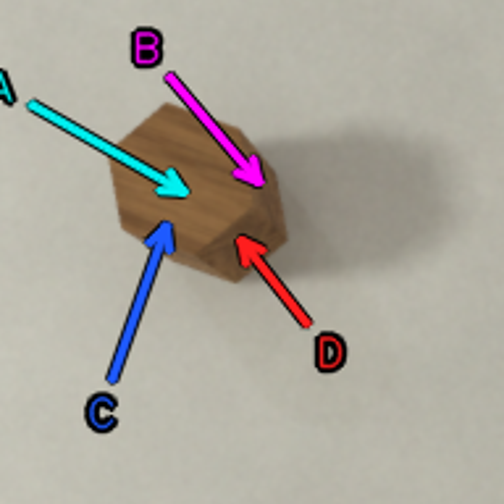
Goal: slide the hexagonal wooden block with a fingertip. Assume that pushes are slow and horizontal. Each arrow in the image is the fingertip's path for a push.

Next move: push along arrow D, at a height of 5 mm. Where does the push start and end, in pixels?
From (306, 323) to (241, 240)

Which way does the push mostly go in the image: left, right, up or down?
up

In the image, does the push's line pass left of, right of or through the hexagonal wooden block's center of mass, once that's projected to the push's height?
Through it

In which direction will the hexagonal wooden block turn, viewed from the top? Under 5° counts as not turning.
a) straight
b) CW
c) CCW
a
